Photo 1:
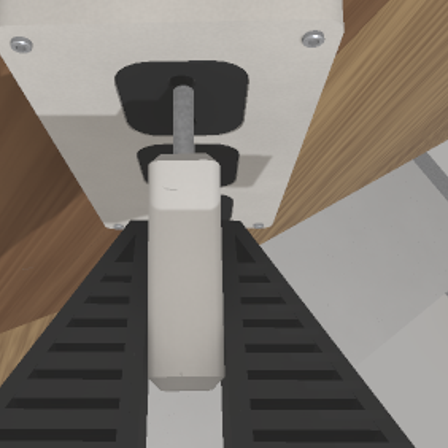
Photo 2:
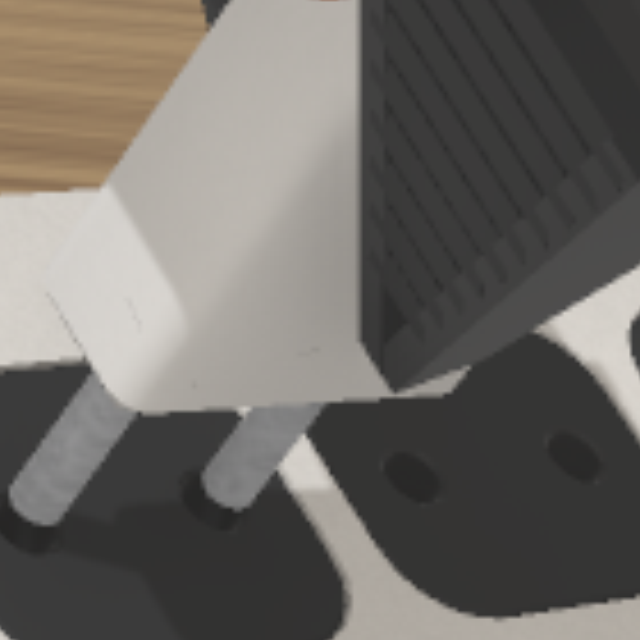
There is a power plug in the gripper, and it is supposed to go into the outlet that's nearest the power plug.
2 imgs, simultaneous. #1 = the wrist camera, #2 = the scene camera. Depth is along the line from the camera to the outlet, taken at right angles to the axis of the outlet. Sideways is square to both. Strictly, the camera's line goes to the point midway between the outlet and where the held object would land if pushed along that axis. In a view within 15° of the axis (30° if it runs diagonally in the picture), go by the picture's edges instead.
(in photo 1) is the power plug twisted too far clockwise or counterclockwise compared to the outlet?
clockwise
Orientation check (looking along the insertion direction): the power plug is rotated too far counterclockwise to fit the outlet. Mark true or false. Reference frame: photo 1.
False
